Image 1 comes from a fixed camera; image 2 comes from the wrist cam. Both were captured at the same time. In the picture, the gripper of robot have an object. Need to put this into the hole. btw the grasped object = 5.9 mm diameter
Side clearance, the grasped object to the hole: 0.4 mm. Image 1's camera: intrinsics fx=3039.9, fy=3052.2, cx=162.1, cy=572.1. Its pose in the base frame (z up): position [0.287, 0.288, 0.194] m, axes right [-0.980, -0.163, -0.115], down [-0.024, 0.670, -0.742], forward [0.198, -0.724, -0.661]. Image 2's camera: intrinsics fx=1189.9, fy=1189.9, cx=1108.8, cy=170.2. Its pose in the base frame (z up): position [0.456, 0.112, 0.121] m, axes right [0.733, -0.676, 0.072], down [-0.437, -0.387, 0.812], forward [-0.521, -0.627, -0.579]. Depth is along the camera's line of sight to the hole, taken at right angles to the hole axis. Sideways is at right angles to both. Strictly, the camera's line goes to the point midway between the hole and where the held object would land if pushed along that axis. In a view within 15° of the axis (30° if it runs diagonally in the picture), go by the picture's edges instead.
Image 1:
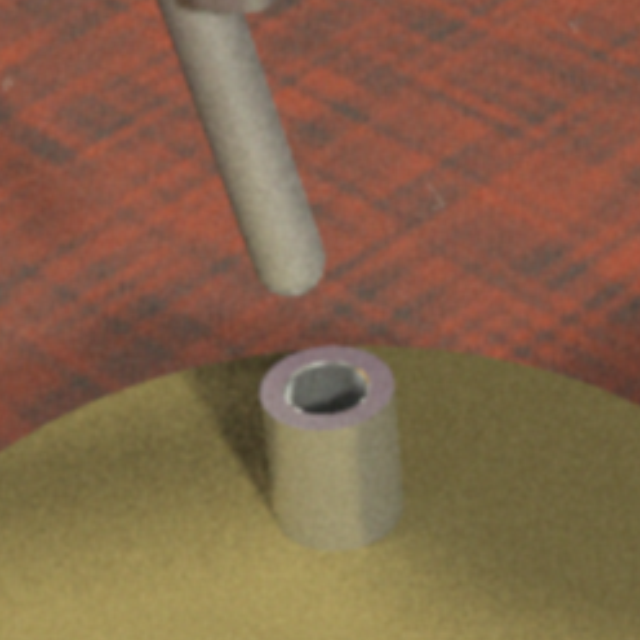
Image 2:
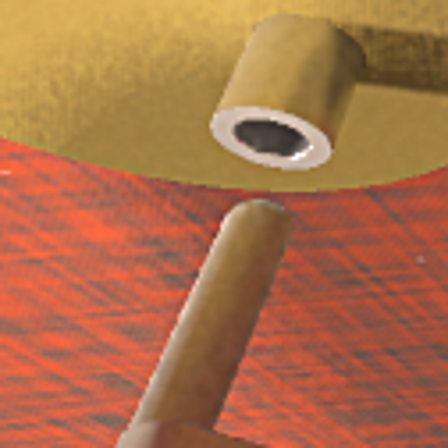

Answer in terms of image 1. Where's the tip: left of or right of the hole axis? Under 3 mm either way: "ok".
ok

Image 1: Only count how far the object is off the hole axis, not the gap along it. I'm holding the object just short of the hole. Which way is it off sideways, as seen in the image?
Left.

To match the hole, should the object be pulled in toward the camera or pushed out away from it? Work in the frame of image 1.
Pulled in

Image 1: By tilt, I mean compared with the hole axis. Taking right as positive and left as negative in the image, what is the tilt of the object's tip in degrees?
10.8°

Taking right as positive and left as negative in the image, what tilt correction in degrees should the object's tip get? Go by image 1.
-10.8°
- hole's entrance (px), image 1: x=326, y=387
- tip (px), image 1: x=298, y=287
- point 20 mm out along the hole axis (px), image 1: x=306, y=187
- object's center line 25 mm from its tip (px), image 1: x=209, y=33
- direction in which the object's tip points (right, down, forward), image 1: [0.30, 0.71, 0.64]
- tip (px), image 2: x=267, y=207
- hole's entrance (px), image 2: x=272, y=138
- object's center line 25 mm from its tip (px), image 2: x=179, y=410
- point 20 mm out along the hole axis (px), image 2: x=203, y=301
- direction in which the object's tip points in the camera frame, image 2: [-0.18, -0.70, 0.69]
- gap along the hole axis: 9.0 mm
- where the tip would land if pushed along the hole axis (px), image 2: x=295, y=137
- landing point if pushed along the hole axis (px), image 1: x=307, y=374
